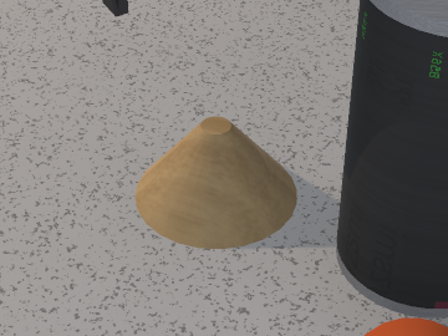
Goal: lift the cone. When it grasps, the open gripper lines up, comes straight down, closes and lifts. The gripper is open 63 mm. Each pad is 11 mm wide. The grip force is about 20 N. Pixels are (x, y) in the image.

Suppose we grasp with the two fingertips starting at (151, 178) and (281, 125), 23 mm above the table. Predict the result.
It slips out of the fingers as they lift.
